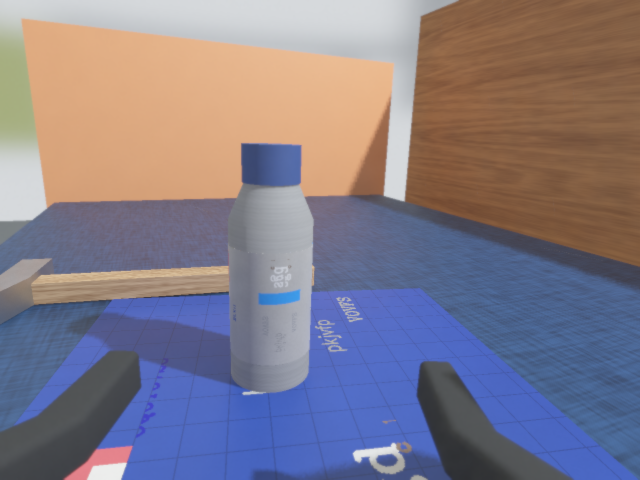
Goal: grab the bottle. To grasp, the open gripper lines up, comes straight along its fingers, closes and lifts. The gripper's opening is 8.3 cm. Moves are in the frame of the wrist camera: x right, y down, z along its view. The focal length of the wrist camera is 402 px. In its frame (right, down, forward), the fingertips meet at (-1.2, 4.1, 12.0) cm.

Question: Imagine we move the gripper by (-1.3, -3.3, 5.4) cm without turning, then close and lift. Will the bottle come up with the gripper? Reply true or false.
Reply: false

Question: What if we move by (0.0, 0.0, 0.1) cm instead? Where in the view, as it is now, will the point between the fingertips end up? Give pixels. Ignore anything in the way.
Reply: (279, 374)

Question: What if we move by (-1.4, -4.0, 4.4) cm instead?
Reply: (256, 241)

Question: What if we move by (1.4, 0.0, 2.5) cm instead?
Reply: (326, 353)

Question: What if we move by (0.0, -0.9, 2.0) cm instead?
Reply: (285, 330)
